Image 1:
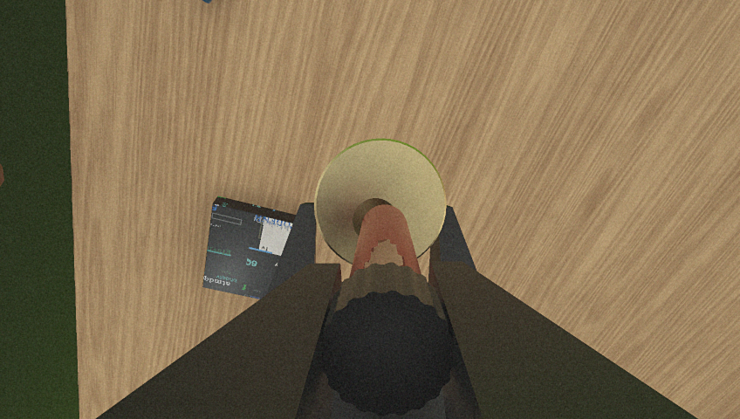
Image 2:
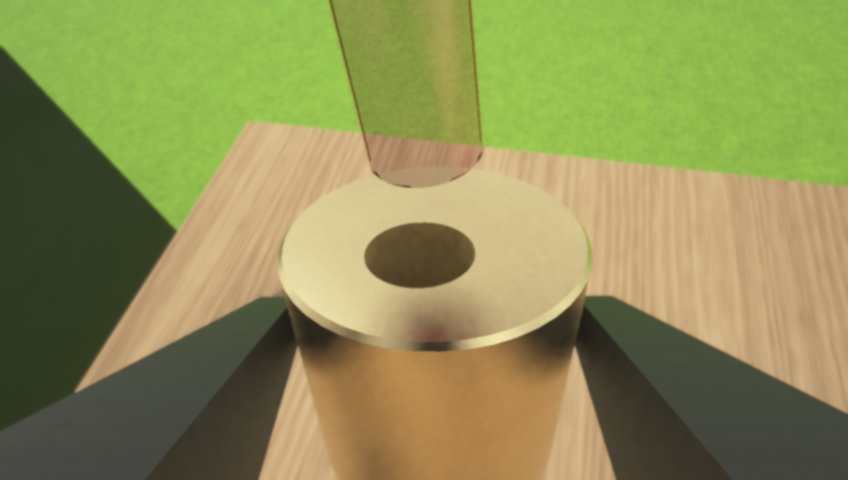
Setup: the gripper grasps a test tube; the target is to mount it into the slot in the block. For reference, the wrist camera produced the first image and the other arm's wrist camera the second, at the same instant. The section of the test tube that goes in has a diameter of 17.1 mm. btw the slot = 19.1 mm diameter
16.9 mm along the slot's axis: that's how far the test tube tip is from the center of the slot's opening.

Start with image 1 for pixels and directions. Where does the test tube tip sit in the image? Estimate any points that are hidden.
(384, 226)
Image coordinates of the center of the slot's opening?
(375, 220)
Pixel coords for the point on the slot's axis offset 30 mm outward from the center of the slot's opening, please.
(384, 233)
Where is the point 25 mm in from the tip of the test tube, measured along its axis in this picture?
(384, 244)
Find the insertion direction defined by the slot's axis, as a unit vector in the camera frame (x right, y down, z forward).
[-0.09, -0.12, 0.99]
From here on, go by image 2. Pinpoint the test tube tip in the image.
(427, 160)
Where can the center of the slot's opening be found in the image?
(419, 252)
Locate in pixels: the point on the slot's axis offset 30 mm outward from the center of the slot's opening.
(411, 72)
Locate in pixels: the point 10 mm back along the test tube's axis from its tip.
(416, 96)
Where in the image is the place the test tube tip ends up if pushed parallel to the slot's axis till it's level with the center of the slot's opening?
(429, 250)
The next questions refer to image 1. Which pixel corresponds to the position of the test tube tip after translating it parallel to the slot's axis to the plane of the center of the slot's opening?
(379, 220)
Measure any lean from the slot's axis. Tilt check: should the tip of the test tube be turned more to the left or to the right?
left
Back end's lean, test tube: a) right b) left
b
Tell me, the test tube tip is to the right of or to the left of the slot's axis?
Right
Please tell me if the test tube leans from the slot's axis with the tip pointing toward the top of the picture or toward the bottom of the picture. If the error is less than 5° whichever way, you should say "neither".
neither
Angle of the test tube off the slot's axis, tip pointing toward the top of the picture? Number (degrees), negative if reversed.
+4
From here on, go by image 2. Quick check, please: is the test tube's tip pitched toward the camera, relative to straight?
No
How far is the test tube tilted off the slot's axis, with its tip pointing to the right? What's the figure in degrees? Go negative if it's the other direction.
+7
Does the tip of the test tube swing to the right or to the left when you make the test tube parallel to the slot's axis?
Left
